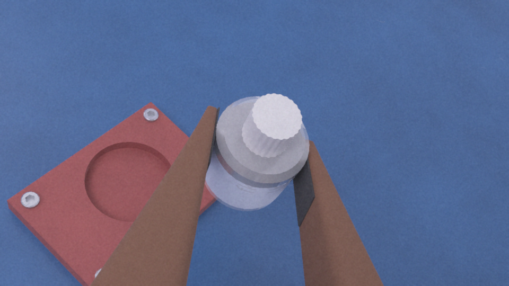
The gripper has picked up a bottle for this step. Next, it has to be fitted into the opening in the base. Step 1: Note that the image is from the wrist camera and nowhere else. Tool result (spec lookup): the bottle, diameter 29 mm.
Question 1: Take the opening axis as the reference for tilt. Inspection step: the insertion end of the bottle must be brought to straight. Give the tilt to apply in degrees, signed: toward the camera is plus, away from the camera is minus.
6°
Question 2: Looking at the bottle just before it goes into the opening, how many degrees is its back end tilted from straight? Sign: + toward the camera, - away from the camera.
+6°
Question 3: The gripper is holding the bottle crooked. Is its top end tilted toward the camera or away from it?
toward
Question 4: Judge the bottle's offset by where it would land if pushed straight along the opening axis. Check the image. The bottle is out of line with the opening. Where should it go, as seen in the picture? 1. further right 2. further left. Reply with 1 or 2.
2
